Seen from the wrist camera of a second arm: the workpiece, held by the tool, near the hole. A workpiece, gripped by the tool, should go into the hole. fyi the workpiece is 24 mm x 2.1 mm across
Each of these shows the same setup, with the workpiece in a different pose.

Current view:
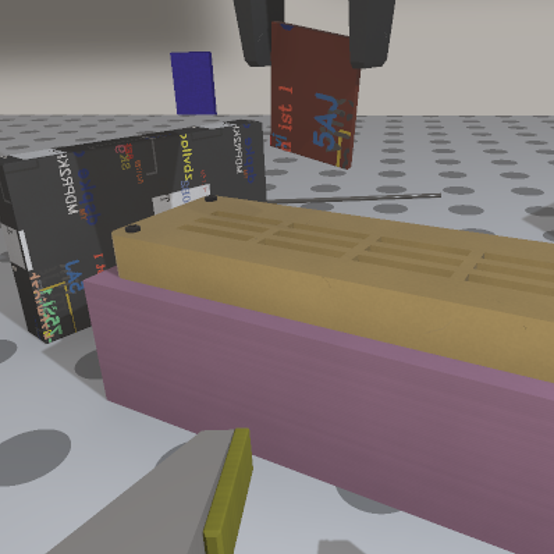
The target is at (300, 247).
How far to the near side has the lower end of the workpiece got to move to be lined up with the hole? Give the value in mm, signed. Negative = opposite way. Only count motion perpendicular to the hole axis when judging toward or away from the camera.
4.2
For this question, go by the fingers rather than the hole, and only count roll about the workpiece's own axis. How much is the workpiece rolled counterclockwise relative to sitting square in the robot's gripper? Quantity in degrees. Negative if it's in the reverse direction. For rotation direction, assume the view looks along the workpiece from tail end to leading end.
-2.2
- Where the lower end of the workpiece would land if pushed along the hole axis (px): (312, 242)
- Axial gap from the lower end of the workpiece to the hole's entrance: 24.2 mm

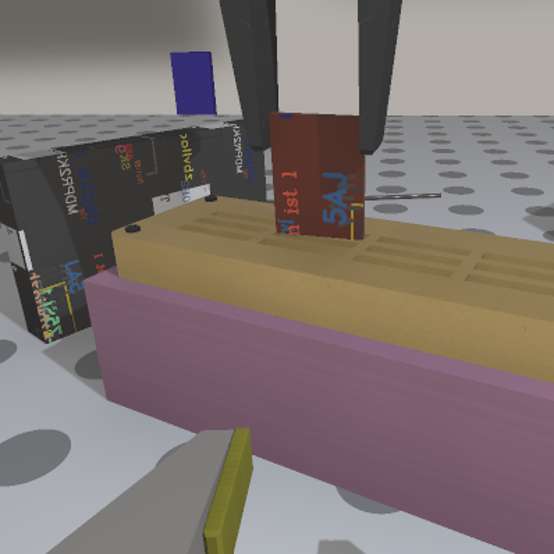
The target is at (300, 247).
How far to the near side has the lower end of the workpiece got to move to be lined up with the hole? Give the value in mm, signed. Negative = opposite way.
-3.1
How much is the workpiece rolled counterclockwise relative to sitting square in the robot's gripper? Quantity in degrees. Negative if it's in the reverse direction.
0.0
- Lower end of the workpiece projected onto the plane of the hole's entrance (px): (320, 251)
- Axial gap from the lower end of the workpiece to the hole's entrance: 4.6 mm

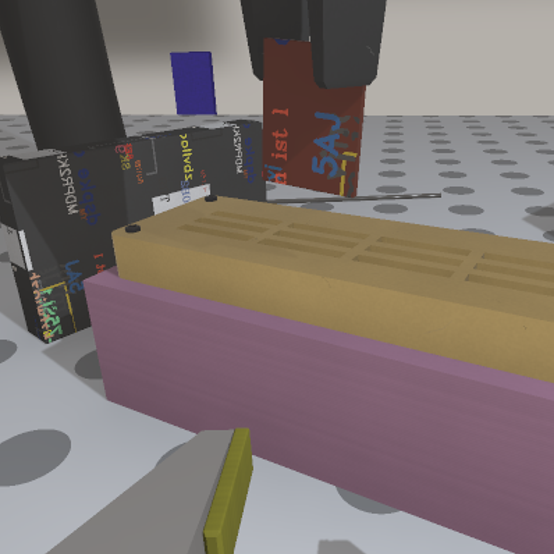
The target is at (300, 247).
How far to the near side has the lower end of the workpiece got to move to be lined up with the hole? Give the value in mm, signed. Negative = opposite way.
-16.5
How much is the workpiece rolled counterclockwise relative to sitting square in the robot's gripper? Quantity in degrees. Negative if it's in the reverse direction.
29.0
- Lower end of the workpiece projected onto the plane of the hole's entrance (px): (310, 270)
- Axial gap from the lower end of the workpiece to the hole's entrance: 21.1 mm

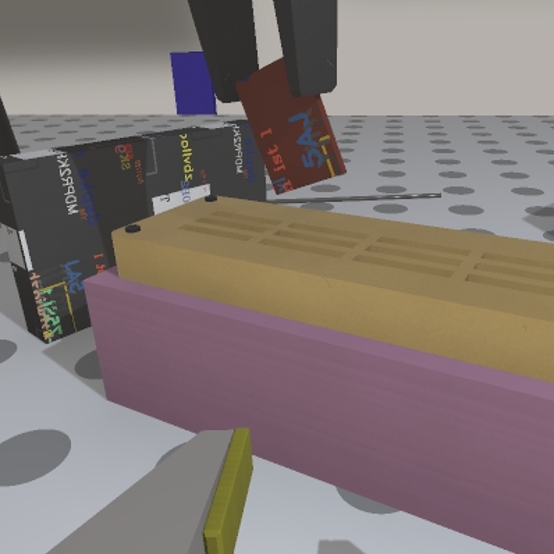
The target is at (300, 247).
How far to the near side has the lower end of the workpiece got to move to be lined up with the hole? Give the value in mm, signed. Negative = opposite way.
2.0
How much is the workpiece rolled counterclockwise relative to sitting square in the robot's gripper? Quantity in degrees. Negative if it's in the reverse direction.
7.5
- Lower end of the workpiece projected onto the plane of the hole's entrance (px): (311, 244)
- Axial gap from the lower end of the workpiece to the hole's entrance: 17.3 mm

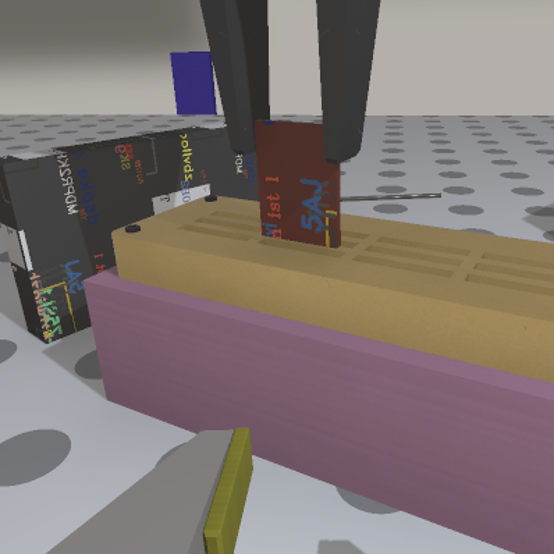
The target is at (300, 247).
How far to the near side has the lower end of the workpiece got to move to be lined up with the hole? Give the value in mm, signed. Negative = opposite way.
0.0
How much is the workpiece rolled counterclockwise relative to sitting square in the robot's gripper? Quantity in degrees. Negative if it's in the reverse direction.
0.0
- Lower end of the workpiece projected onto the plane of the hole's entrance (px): (300, 247)
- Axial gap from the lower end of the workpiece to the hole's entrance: 2.0 mm
